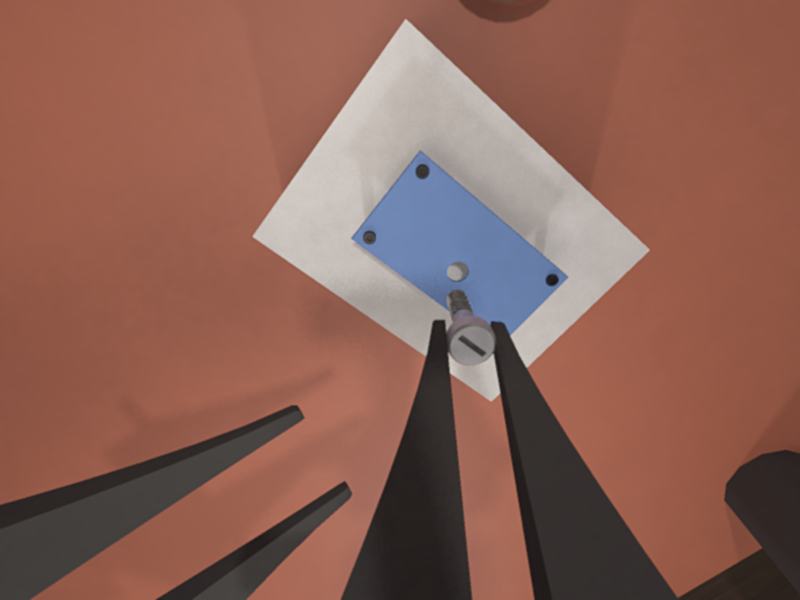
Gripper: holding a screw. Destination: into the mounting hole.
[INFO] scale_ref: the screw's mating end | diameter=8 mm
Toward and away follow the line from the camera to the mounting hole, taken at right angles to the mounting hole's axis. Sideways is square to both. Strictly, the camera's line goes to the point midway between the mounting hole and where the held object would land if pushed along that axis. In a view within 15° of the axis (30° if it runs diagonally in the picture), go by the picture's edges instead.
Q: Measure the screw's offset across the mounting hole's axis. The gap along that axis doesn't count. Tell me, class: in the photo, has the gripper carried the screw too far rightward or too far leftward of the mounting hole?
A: It has carried it too far leftward.

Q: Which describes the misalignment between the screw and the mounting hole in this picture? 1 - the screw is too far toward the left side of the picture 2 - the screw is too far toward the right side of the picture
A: 1

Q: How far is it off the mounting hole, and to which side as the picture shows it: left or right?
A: 4.3 mm to the left

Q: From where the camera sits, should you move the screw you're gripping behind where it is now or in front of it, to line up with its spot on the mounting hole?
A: Behind

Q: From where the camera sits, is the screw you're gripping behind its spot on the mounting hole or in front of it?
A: In front

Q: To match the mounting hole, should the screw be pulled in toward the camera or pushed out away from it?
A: Pushed out
